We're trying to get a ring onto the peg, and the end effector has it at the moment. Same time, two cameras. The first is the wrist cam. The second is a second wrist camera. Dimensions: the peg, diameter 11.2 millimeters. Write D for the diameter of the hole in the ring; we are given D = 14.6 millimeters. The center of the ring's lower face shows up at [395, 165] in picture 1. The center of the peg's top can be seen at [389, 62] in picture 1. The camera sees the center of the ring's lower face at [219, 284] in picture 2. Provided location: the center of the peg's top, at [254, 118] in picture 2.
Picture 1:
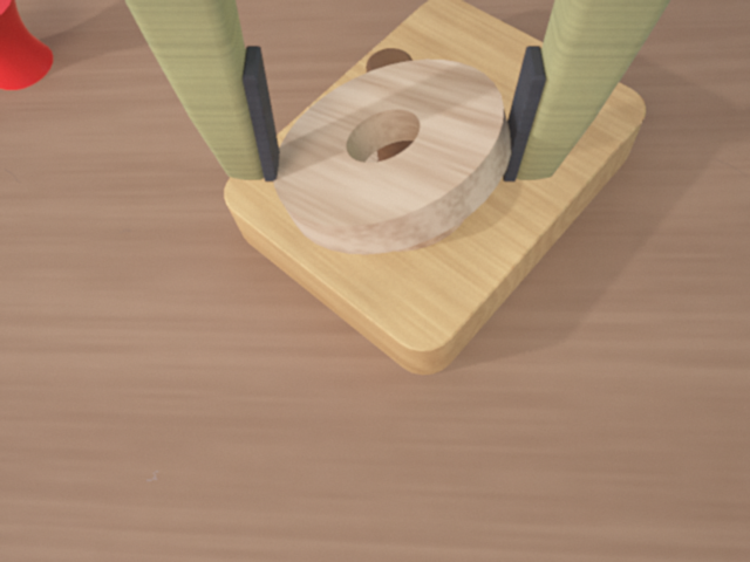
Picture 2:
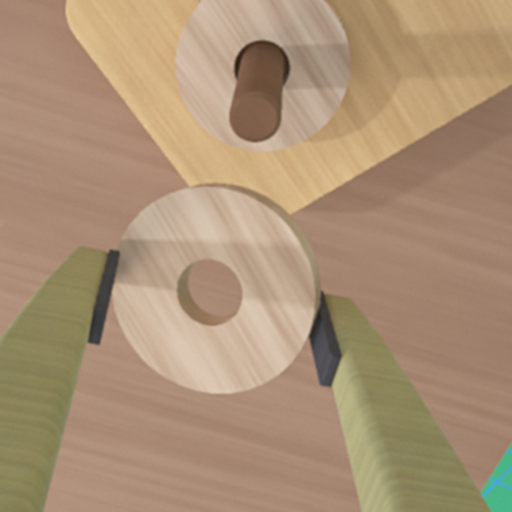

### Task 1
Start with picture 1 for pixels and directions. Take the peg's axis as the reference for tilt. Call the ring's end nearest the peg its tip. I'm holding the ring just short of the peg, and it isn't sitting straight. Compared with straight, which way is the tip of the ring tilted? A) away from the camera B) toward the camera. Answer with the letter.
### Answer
B
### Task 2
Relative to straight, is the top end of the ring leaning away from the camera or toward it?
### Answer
It leans 14 degrees away from the camera.
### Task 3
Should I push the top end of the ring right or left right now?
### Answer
Right
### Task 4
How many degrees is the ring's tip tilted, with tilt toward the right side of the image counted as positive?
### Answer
14°
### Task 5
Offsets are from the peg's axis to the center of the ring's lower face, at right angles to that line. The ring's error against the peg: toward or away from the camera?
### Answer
Toward
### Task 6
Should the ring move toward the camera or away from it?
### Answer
away
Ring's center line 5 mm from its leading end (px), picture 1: [387, 146]
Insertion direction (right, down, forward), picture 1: [0.09, 0.45, 0.89]
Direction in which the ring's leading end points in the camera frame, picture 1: [0.34, 0.60, 0.72]
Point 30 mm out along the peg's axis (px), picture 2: [247, 171]
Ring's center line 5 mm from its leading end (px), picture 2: [213, 289]
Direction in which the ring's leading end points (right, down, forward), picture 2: [0.29, -0.20, 0.94]
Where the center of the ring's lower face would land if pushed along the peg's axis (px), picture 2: [222, 265]
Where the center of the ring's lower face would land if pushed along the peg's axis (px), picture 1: [397, 191]
